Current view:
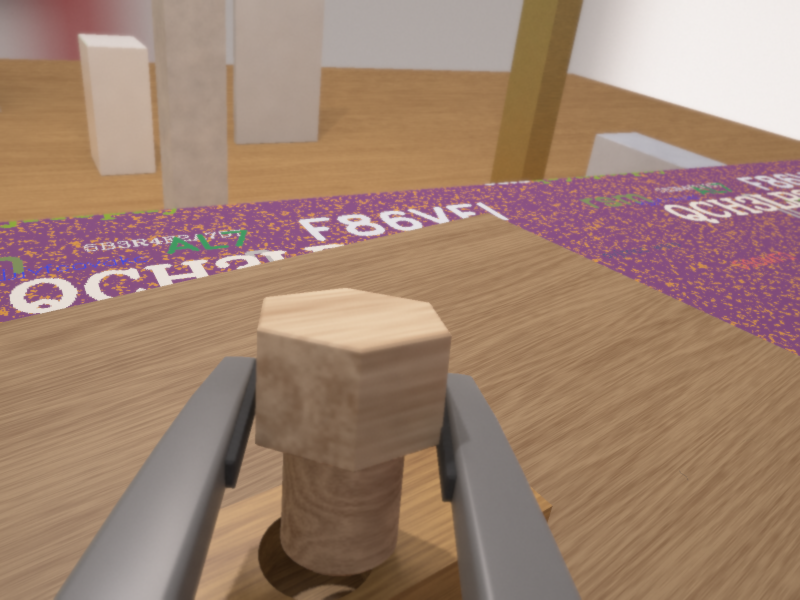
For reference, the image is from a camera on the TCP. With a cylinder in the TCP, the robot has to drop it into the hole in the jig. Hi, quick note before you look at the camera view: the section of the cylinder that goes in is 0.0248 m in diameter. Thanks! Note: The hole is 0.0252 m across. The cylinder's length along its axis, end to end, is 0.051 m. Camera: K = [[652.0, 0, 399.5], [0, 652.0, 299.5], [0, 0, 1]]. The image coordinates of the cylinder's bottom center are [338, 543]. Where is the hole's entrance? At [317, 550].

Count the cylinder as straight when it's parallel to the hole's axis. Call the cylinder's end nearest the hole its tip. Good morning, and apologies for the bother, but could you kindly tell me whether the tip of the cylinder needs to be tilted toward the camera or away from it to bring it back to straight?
Away
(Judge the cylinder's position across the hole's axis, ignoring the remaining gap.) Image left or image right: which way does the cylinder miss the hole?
Image right
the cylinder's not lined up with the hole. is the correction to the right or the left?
to the left
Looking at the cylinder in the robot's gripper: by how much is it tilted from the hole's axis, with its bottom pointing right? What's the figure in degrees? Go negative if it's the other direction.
1.5
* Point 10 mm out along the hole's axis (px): [320, 516]
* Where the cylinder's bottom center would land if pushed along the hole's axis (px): [338, 551]
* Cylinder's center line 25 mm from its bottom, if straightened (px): [347, 453]
